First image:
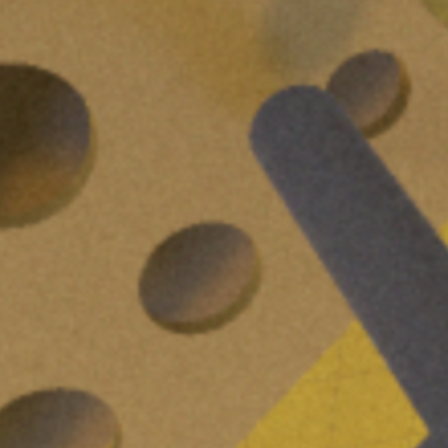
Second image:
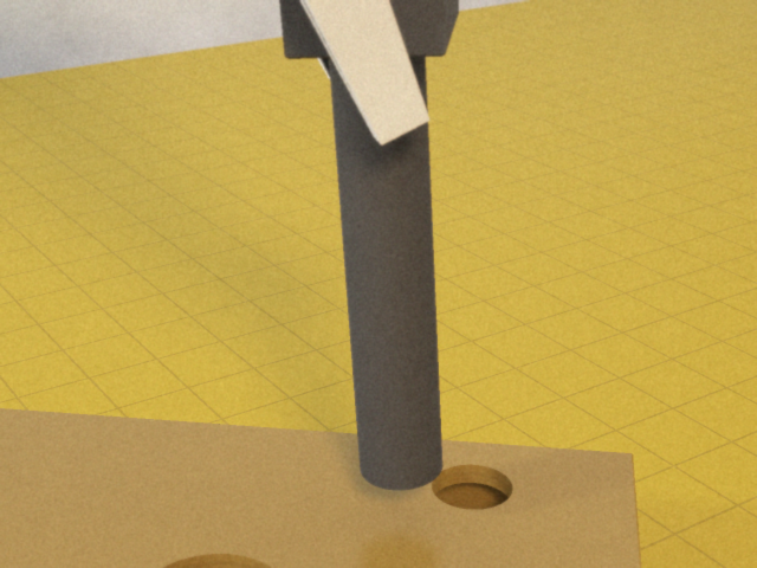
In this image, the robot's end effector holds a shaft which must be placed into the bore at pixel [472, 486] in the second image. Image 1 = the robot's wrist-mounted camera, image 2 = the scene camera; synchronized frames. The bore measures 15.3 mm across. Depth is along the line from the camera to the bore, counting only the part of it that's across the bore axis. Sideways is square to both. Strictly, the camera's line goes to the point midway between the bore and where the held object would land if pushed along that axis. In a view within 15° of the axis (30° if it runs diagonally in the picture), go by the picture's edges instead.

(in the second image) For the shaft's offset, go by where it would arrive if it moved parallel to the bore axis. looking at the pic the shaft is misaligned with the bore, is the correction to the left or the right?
to the right
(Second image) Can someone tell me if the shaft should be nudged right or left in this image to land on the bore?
It should be nudged right.
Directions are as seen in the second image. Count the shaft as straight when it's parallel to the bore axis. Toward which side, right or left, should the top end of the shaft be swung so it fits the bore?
right
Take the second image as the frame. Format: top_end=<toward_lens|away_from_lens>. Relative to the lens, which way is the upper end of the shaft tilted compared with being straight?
top_end=toward_lens
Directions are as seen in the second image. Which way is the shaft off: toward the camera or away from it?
Toward the camera, 9 mm.
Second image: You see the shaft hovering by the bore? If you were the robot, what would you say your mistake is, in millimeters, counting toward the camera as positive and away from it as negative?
+9 mm
